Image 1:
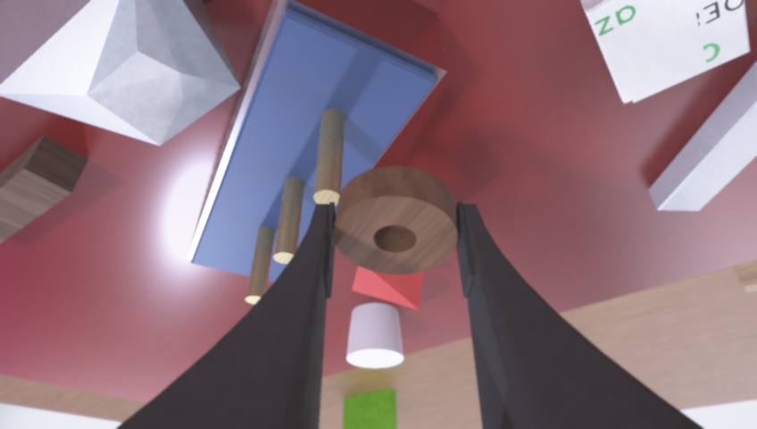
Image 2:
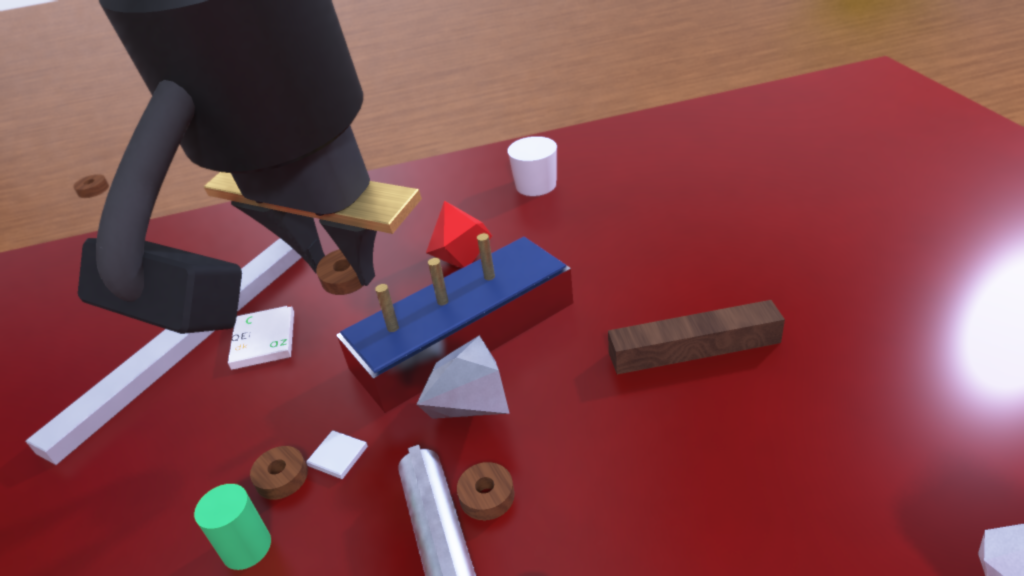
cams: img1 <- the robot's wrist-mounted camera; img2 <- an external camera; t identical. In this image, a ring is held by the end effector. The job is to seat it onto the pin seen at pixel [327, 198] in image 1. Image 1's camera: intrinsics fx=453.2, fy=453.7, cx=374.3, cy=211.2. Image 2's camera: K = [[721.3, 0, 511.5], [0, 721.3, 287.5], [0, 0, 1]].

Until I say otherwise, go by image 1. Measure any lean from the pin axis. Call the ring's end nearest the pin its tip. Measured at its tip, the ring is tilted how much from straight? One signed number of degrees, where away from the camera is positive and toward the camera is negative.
+6°
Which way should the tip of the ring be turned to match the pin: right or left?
Left
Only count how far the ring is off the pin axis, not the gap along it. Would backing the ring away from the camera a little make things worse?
No
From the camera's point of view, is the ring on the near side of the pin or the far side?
The near side.
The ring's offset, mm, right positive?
15 mm
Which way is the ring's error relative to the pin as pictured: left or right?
Right
